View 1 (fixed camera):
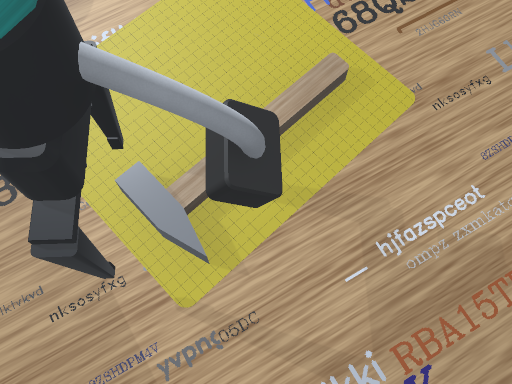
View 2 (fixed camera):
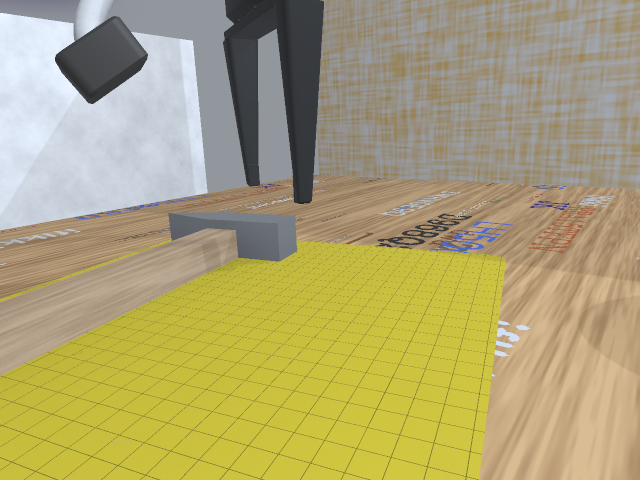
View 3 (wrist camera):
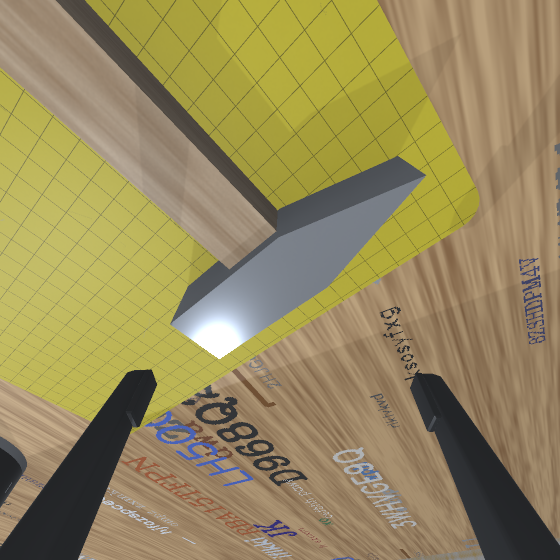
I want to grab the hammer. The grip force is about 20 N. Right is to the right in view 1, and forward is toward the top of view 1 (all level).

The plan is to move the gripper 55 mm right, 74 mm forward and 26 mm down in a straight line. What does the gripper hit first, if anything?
The hammer
